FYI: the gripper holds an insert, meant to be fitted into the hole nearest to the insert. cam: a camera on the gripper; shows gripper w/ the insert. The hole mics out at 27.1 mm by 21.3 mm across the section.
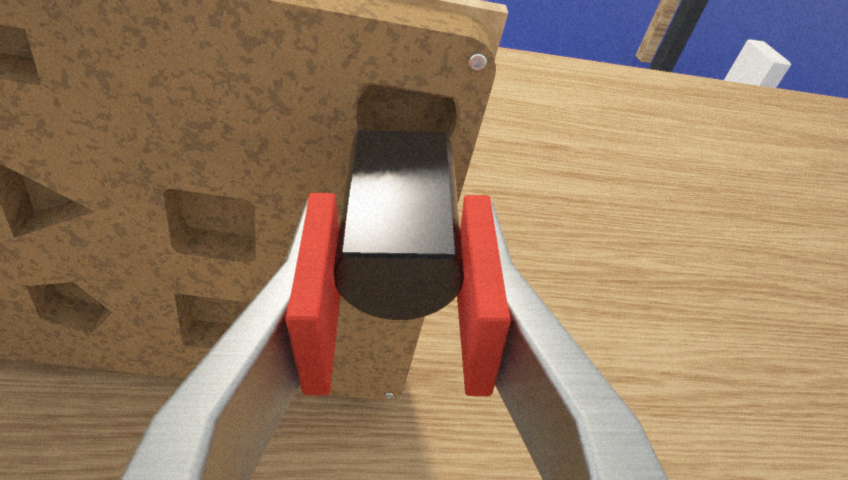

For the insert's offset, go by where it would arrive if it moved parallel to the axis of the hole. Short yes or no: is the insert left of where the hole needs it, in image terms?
Yes
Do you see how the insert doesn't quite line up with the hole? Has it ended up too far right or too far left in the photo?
It's ended up too far left.
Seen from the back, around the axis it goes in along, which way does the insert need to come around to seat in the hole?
Clockwise
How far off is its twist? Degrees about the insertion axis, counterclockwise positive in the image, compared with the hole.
+9
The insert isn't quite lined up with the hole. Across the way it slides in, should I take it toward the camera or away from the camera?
toward
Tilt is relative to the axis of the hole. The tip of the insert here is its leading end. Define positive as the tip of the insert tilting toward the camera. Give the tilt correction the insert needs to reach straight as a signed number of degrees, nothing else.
-2
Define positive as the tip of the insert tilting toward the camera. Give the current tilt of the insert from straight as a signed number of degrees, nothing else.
2
